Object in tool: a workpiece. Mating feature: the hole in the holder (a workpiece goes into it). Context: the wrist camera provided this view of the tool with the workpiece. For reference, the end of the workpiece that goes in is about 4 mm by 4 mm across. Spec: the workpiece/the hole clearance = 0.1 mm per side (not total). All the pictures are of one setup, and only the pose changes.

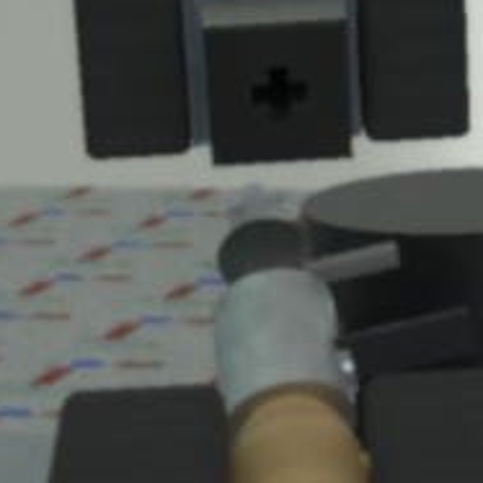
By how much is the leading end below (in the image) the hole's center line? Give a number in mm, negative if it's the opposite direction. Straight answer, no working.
2
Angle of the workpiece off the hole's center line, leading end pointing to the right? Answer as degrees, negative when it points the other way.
-0.3
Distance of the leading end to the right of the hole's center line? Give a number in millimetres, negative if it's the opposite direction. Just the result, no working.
-3
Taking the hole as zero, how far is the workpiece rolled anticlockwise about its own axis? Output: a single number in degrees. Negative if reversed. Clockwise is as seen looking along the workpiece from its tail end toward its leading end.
10.1
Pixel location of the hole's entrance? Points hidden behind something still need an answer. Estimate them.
(279, 94)

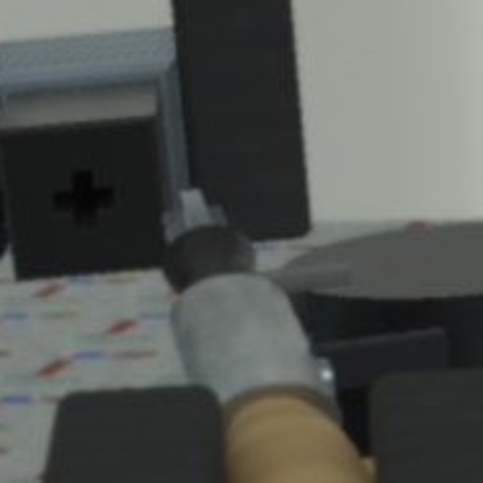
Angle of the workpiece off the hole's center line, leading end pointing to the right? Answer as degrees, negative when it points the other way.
-7.0
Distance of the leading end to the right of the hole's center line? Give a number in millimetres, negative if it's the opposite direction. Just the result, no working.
8
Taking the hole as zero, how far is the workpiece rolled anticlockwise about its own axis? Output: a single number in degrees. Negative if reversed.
0.3
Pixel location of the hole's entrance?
(83, 201)

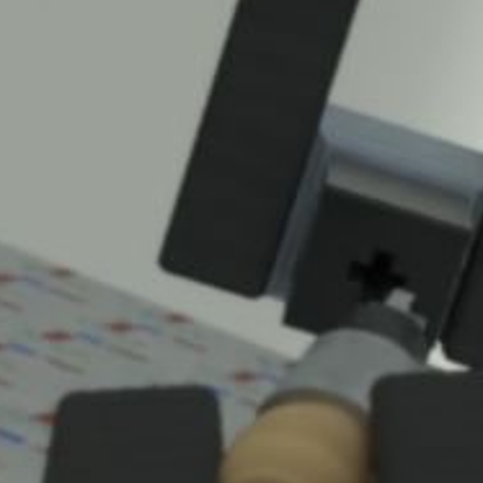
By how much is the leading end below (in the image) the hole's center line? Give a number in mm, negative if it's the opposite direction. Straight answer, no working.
1
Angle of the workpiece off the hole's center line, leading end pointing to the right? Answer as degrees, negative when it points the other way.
5.6
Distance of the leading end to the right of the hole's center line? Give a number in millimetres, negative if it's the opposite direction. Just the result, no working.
1
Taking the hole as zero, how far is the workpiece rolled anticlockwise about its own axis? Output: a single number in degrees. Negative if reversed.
0.9
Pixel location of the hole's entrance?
(376, 279)

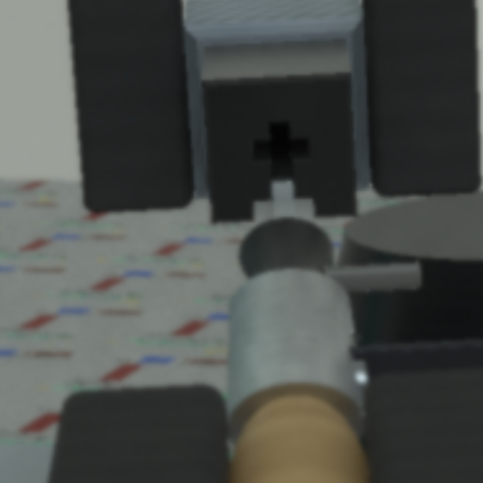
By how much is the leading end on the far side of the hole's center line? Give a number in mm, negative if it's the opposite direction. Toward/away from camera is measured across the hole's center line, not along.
0
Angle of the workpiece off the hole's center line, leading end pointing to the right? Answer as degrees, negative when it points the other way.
0.0
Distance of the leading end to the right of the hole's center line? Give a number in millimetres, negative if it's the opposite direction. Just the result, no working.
0
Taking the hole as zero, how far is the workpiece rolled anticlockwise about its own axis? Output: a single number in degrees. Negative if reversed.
0.0
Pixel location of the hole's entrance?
(280, 150)

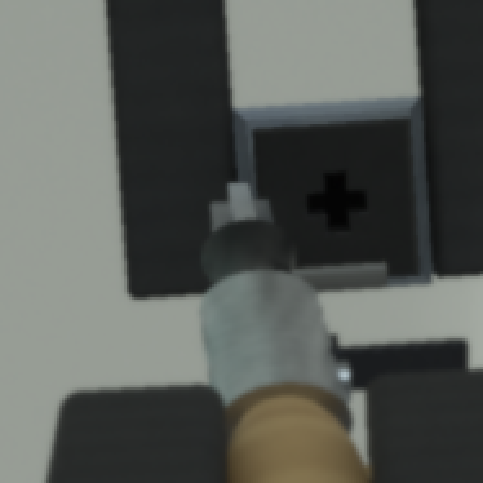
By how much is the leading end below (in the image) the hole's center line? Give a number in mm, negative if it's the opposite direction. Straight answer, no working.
0
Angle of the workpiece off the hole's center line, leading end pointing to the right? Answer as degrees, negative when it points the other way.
-4.4
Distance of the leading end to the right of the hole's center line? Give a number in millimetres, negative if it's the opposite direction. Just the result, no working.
-7
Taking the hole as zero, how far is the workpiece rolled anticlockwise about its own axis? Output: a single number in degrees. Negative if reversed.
-1.0
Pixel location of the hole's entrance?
(336, 202)

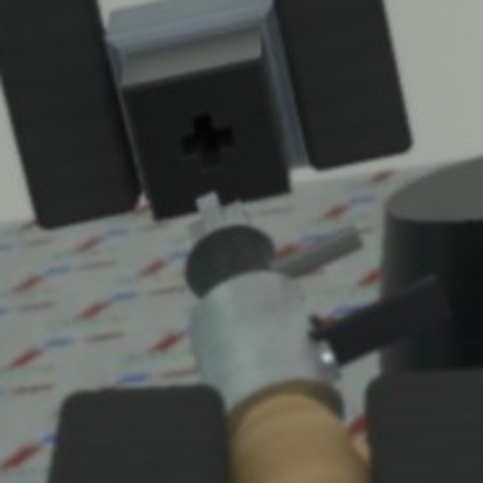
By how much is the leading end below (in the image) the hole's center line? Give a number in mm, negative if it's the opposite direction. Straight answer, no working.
0
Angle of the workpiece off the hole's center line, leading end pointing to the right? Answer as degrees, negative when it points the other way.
-5.2
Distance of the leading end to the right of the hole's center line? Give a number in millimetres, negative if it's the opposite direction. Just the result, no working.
1
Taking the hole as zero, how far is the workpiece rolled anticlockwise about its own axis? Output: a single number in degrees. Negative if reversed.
11.6
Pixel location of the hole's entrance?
(206, 142)
